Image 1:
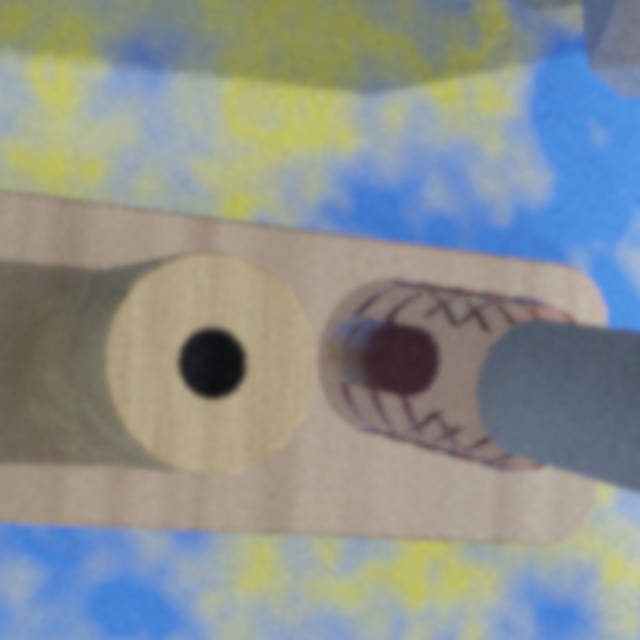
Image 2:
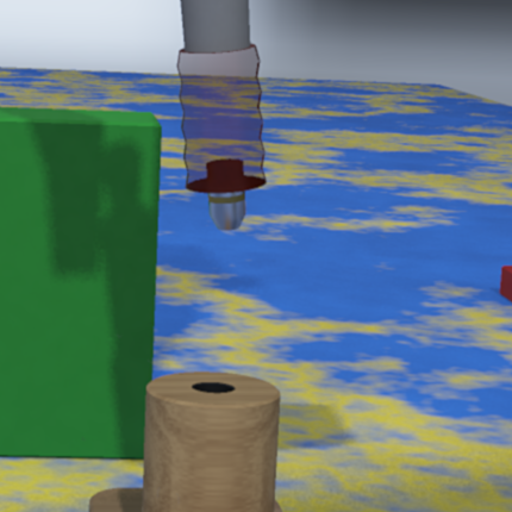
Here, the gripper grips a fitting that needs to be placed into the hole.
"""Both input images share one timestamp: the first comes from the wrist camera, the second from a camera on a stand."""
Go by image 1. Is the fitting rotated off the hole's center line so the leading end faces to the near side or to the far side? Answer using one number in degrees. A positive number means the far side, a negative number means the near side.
-4

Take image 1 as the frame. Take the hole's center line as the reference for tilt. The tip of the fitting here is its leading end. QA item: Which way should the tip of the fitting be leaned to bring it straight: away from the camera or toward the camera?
The tip should be leaned 4° away from the camera.

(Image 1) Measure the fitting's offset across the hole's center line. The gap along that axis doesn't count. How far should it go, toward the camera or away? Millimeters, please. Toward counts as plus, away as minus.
+1.8 mm

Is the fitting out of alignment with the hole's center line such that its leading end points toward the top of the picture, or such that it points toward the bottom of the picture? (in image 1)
up

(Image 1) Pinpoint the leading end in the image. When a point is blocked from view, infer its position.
(346, 348)

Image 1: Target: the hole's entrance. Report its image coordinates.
(213, 363)

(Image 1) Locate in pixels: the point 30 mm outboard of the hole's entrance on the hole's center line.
(363, 355)

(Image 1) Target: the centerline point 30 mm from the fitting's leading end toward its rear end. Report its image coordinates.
(585, 399)

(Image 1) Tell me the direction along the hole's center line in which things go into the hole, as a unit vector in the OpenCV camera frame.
[-0.51, -0.01, 0.86]

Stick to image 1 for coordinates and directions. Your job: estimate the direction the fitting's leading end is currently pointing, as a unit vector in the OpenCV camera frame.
[-0.57, -0.14, 0.81]

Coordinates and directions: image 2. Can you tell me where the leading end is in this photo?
(228, 227)

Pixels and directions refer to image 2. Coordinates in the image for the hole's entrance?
(213, 387)

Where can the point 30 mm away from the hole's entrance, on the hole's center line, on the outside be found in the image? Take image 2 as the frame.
(223, 177)

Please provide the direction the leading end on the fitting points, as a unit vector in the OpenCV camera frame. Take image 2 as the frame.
[0.07, 0.96, 0.28]

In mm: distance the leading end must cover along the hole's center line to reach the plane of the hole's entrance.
23.2 mm

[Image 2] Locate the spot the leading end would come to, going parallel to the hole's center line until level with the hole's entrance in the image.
(220, 390)

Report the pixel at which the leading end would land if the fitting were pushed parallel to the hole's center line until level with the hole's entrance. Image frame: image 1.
(232, 355)
